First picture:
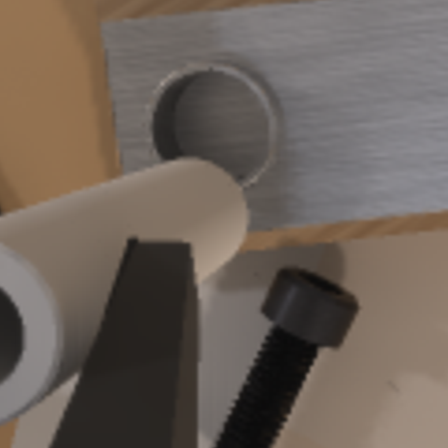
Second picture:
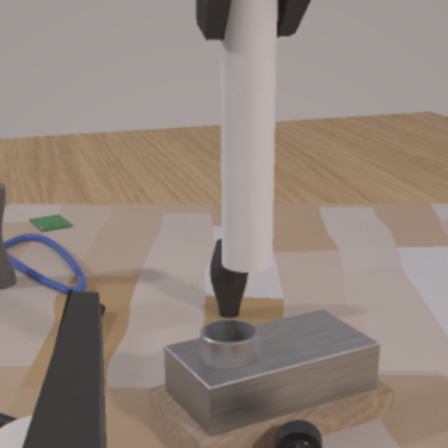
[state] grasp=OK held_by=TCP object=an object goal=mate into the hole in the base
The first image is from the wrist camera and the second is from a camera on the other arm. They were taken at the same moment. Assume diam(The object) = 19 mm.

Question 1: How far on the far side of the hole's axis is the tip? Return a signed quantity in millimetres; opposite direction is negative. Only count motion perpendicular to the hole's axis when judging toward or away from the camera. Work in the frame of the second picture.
-11
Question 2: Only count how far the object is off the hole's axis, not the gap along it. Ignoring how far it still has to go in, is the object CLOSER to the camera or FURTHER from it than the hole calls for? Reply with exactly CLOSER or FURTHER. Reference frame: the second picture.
CLOSER
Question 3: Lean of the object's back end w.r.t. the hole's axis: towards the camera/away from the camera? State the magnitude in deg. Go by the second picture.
Away, 0.2°
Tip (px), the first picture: (189, 216)
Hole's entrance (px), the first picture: (210, 129)
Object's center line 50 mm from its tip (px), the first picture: (118, 253)
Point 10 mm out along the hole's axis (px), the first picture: (200, 132)
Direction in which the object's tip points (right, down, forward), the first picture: [0.00, -0.15, 0.99]
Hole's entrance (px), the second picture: (229, 330)
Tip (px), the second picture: (247, 263)
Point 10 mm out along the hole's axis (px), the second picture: (229, 308)
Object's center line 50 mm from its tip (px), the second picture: (247, 130)
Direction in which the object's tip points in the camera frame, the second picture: [0.01, 0.91, 0.41]
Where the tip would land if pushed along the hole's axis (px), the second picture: (246, 342)
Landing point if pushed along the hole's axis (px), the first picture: (224, 197)
